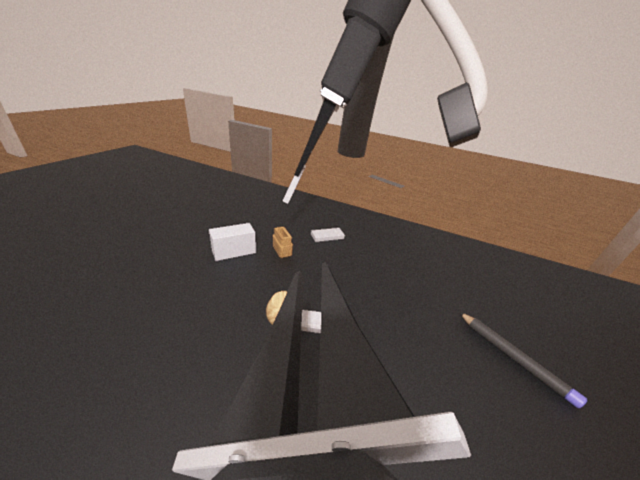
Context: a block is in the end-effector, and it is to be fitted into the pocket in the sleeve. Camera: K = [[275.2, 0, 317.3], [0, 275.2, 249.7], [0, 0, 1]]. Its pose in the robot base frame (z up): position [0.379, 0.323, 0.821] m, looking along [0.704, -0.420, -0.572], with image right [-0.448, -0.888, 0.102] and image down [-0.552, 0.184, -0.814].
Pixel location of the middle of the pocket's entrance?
(282, 232)
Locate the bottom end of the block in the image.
(286, 200)
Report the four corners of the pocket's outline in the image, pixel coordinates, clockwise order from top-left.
(277, 228), (282, 228), (288, 236), (283, 237)
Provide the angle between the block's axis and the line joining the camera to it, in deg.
75
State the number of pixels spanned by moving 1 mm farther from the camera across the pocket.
0.4
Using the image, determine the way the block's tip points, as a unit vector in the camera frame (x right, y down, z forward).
[-0.46, 0.81, 0.37]
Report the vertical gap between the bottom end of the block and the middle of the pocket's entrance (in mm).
44.1
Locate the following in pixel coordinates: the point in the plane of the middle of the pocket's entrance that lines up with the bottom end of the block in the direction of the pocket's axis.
(285, 232)
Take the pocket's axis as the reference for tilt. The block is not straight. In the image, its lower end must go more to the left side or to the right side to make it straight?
right
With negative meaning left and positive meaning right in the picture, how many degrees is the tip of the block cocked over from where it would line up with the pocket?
-22°
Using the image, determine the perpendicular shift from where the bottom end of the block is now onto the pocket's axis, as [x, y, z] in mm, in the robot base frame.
[1.4, 2.6, 0.0]
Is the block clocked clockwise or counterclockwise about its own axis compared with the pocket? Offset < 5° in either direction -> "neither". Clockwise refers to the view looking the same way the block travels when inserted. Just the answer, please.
Clockwise
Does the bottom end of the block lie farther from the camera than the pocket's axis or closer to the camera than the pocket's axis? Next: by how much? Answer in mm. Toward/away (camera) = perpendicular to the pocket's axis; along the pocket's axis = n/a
Can't tell exactly from this view: somewhere between 2.0 mm closer and 8.0 mm farther. I'd look again from closer, or from another side.
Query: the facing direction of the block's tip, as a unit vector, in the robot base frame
[0.02, 0.40, -0.92]
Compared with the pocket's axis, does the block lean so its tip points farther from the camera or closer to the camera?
Closer
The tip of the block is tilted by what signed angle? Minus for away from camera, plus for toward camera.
+9°
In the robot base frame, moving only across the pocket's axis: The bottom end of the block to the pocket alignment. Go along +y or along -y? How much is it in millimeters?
2.6 mm +y
